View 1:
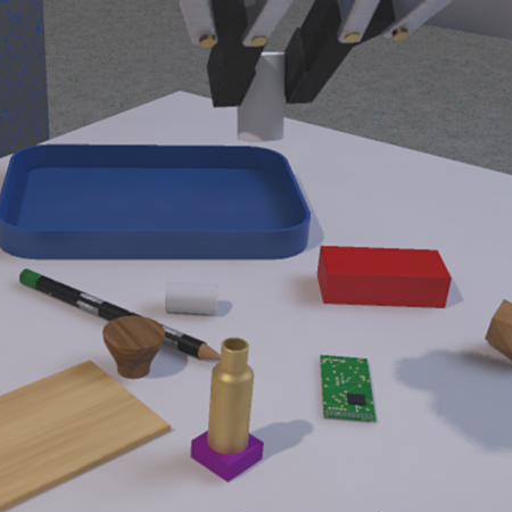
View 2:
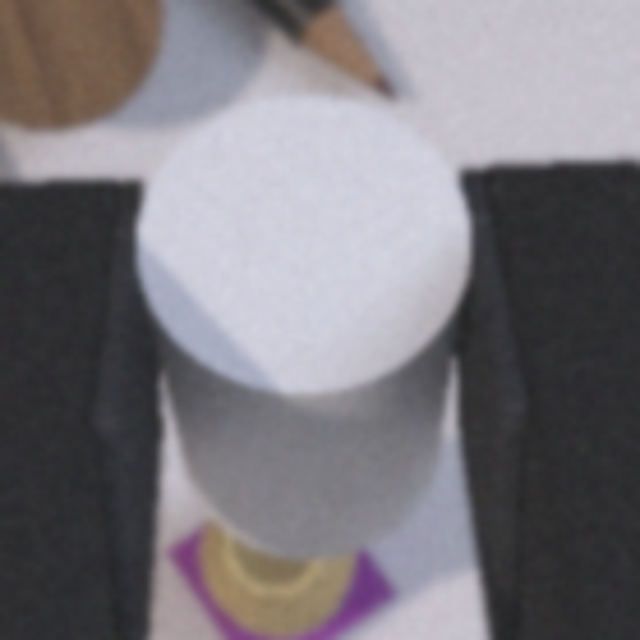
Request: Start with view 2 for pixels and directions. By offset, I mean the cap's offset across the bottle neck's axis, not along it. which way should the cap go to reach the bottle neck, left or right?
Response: left
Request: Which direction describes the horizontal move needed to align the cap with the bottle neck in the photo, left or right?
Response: Left
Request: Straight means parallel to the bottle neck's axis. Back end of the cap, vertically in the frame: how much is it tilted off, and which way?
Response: 13°, up
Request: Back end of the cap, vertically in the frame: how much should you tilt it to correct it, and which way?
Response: 13°, down
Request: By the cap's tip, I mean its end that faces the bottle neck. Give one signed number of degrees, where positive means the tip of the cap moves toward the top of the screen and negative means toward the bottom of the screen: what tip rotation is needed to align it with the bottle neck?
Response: 13
